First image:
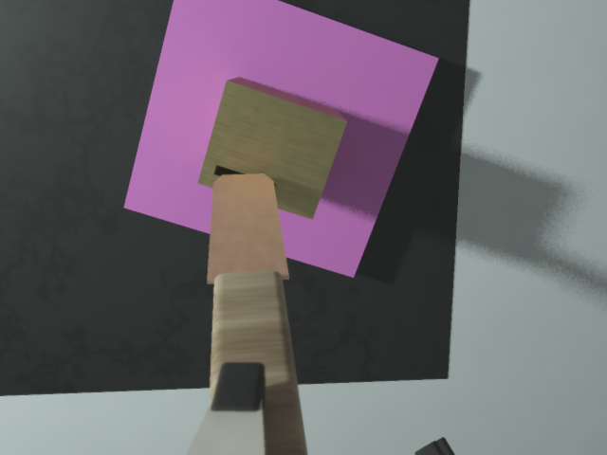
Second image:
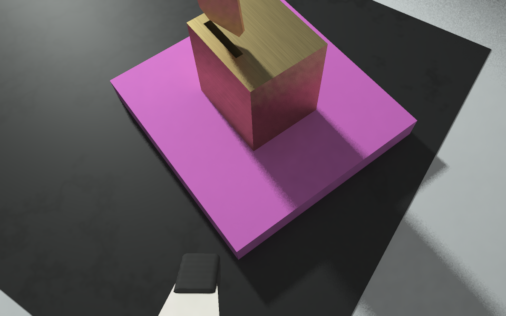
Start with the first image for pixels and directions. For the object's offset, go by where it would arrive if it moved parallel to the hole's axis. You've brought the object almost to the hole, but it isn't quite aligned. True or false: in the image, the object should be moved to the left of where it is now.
False
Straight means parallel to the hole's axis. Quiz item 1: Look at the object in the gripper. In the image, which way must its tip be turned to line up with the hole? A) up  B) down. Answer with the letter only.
B
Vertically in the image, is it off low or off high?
High
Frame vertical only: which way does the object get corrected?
Toward the bottom
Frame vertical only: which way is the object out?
Toward the top
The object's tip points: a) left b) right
a
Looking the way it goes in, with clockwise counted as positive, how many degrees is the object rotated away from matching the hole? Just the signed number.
-18
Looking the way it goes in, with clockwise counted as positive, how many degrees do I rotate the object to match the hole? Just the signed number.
+18
